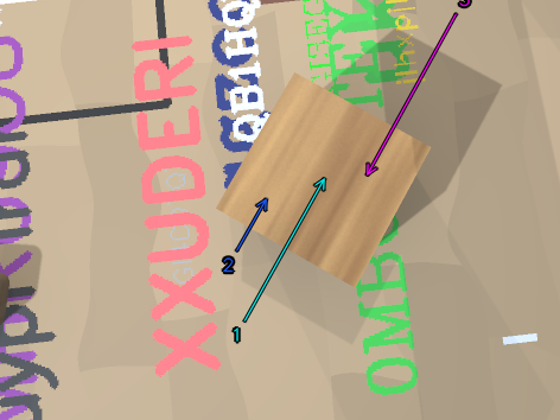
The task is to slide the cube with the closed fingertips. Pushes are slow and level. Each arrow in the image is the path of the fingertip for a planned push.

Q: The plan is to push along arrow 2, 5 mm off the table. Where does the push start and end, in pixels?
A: From [236, 250] to [265, 199]

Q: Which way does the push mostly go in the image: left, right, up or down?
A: up

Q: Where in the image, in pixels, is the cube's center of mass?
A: [325, 181]

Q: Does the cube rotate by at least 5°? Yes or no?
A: Yes
